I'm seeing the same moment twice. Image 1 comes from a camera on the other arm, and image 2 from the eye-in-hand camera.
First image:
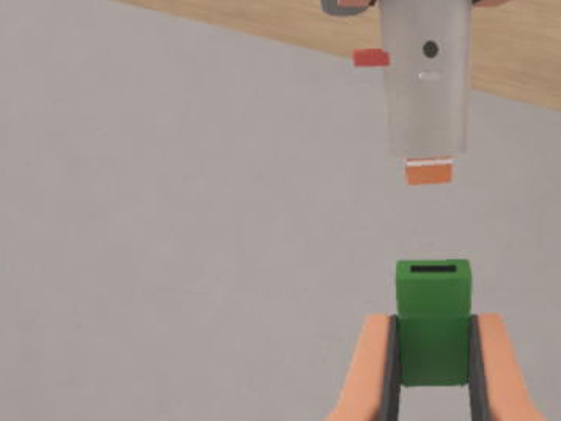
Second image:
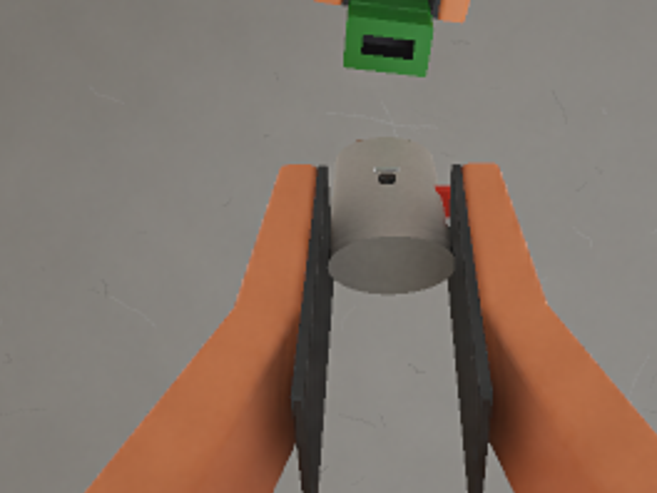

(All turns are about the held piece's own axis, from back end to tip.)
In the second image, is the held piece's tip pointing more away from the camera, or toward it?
Away
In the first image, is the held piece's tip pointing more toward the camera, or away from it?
Away
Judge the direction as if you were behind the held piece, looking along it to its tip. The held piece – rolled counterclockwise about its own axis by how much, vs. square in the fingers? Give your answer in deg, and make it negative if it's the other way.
0.2
